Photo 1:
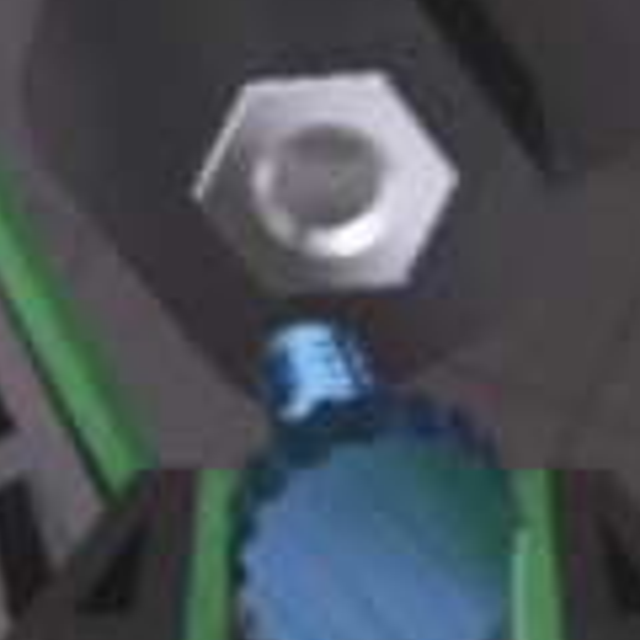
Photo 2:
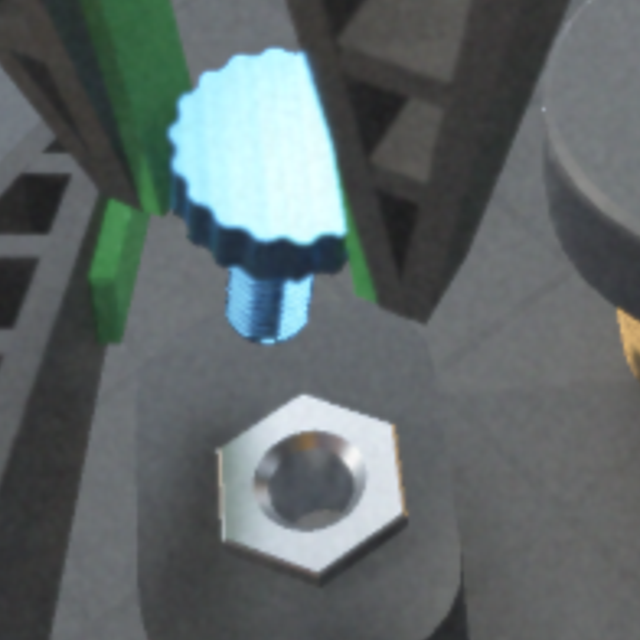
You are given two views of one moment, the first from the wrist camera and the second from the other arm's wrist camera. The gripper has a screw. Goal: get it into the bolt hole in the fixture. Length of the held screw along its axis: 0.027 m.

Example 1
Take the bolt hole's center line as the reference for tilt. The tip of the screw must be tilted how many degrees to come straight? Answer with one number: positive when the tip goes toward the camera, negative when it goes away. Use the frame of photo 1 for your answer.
+2°
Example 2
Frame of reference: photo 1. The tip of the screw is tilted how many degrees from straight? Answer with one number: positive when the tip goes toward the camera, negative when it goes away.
-2°
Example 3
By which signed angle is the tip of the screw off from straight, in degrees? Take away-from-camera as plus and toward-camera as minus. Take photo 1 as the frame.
+2°
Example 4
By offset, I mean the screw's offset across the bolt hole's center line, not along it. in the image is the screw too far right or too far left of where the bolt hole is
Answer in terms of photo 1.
too far left
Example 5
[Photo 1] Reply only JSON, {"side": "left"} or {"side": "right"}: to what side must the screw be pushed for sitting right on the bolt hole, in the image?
{"side": "right"}
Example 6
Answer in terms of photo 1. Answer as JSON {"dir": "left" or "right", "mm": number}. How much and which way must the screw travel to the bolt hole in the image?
{"dir": "right", "mm": 0.9}
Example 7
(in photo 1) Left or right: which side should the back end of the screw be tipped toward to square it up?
Left
